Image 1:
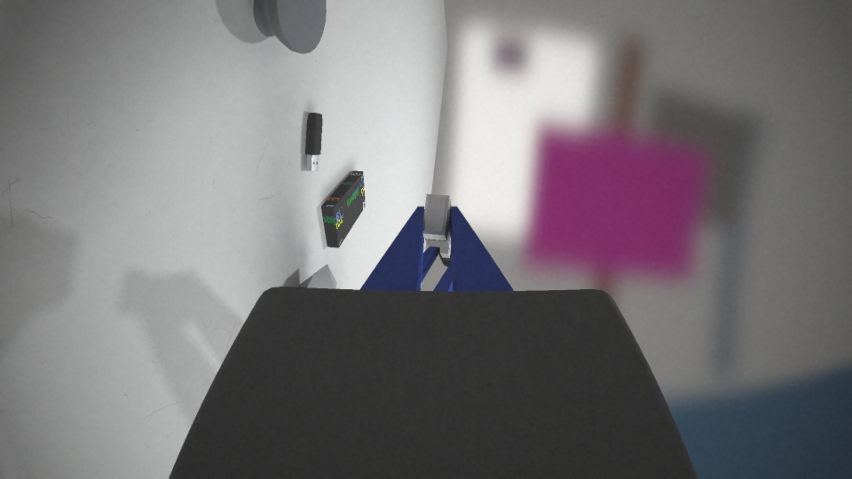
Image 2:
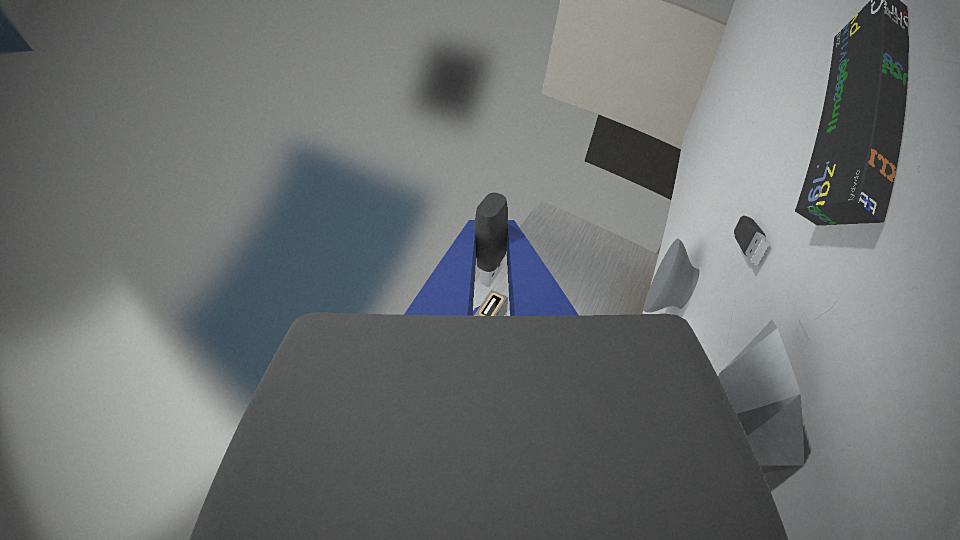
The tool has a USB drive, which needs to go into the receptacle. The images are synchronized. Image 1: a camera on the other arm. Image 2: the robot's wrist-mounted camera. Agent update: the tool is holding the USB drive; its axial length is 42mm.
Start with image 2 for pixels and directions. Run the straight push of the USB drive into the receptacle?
Yes. It's lined up and straight, so push it straight in.

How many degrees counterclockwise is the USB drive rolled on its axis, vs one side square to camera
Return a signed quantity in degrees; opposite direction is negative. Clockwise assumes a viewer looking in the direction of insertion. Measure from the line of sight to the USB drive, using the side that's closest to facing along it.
-29

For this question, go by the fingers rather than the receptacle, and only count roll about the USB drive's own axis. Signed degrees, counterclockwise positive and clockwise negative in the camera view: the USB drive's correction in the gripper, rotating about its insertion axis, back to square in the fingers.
29°

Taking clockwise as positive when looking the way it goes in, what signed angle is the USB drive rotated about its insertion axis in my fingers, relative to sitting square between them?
29°
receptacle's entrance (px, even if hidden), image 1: (440, 229)
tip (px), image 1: (445, 242)
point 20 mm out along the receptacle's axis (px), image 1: (444, 239)
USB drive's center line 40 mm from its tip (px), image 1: (450, 257)
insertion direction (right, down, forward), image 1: [-0.12, -0.24, -0.96]
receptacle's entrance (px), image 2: (491, 305)
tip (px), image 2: (491, 275)
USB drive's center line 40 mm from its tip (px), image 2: (491, 209)
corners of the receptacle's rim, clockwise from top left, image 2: (493, 294), (501, 298), (489, 317), (480, 313)
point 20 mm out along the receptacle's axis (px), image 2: (491, 282)
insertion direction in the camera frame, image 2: [0.01, 0.58, 0.82]
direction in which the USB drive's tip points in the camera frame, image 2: [0.01, 0.58, 0.82]
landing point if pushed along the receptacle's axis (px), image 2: (491, 306)
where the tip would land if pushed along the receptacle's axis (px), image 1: (440, 229)
